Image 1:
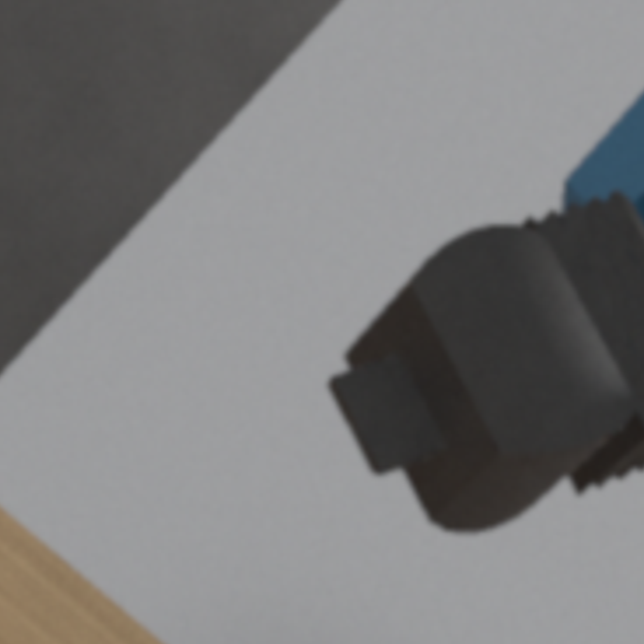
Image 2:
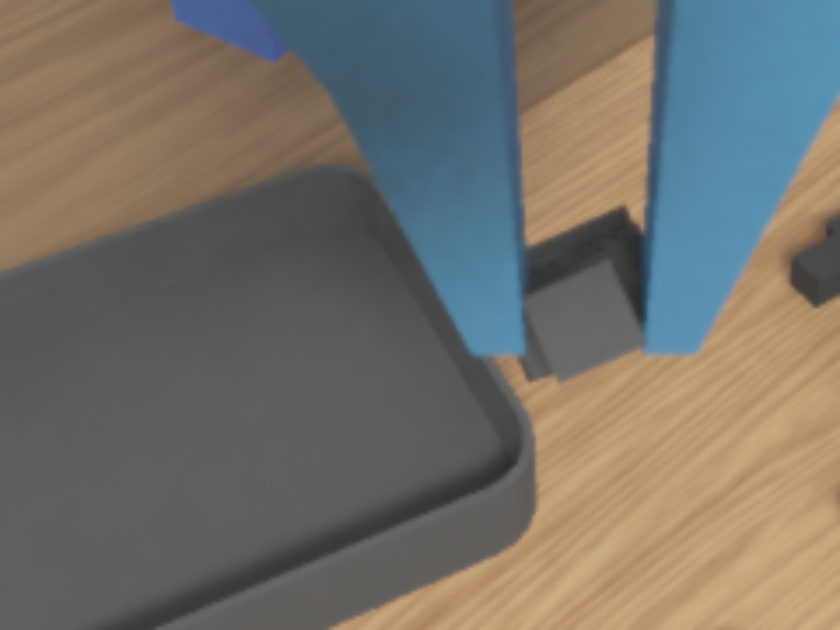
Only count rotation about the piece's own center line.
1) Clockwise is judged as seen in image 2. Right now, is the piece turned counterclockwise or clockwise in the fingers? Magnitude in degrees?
Counterclockwise, 24°
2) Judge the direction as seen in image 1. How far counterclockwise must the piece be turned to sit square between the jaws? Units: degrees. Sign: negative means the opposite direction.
24
